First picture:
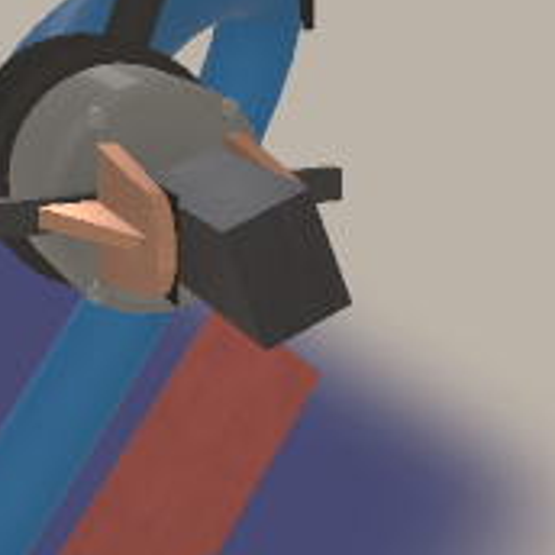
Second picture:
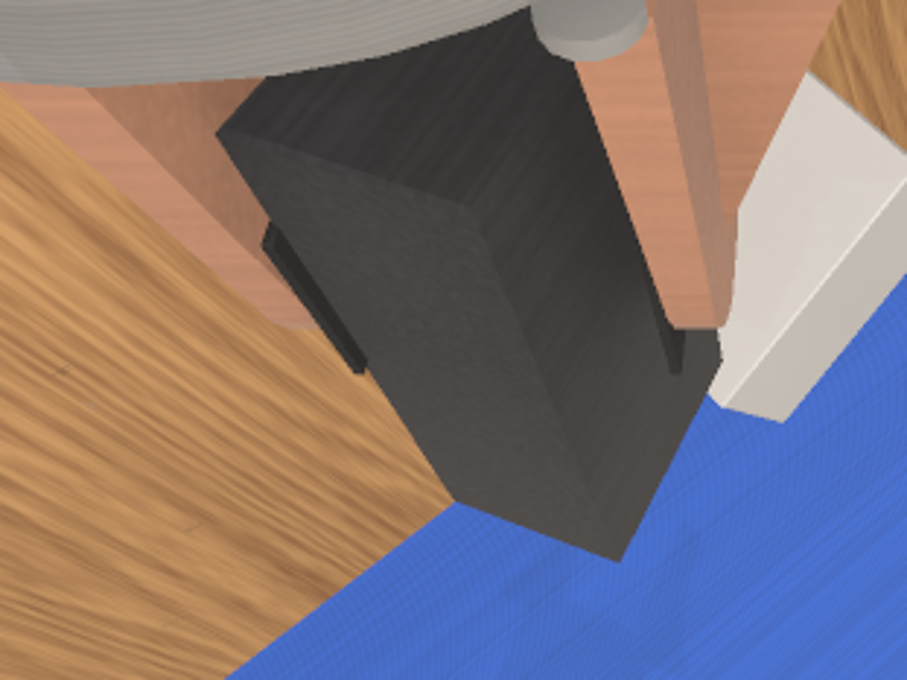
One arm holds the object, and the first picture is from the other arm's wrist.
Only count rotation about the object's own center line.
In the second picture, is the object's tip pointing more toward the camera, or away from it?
away
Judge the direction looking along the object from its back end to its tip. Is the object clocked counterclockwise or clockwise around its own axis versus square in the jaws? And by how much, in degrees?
20° clockwise
